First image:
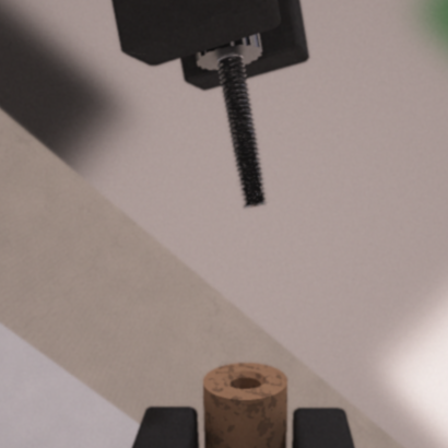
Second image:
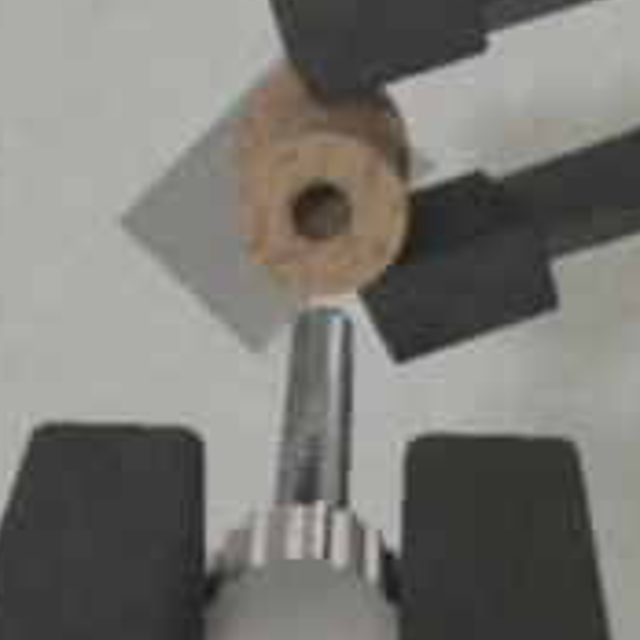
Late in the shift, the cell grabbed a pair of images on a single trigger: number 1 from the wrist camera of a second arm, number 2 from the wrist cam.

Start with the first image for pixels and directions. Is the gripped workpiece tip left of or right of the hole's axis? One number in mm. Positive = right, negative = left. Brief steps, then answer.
Leading end at (255, 206), hole at (245, 379)
Gap along the axis ≈ 34.4 mm
Pushed straight in, it lands at (256, 381)
Its miss has a component of 10.8 px right
Scale that way ≈ 5.06 px/mm
Offset = 10.8 / 5.06 = 2.1 mm
Final answer: 2.1
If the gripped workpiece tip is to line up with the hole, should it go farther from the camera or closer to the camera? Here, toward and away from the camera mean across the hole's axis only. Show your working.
The first image: leading end at (255, 206), hole at (245, 379)
The second image: leading end at (324, 330), hole at (321, 216)
Let g be the gap along the axis, d the offset away from the first image's camera, and s the offset to the right in the first image
s ≈ 2.1 mm
In the first image it looks 30.8 mm out along the axis: 0.91 g + 0.42 d - 0.01 s = 30.8
In the second image it looks 0.2 mm across the axis (right is positive): -0.95 d - 0.3 s = 0.2
Solving: g = 34.3 mm, d = -0.9 mm
Final answer: farther
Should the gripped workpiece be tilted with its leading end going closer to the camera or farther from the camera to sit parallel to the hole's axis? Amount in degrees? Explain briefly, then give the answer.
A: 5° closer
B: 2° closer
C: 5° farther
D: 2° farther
If it were straight, the gripped workpiece would be seen about 86° from end-on
It's seen about 91° from end-on
Its rear end leans 91 - 86 = 5° farther from the camera, so its leading end points closer to the camera
Final answer: C
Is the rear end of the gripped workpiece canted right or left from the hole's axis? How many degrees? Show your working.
Leading end at (255, 206)
20 mm back along its center line: (236, 97)
If it were straight, that would be at (255, 93)
The difference has a component of 19.2 px left
At about 5.58 px/mm, that's 19.2 / 5.58 = 3.4 mm
Its rear end leans asin(3.4 / 20) = 10° that way, so its leading end points right
Final answer: 10° left
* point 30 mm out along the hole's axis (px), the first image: (244, 229)
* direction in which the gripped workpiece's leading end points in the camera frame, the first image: [0.18, 0.98, 0.07]
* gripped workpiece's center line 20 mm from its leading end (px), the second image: (311, 504)
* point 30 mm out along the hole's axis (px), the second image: (321, 336)
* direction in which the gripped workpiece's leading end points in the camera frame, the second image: [0.00, -0.35, 0.94]
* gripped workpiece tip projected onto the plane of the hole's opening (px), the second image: (323, 193)
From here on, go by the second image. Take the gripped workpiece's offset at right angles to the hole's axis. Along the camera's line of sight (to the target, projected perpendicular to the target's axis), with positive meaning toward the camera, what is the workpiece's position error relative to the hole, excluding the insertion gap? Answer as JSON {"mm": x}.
{"mm": 2.3}
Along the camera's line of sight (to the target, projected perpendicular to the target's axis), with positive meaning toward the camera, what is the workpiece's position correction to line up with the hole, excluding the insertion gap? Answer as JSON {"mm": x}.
{"mm": -2.3}
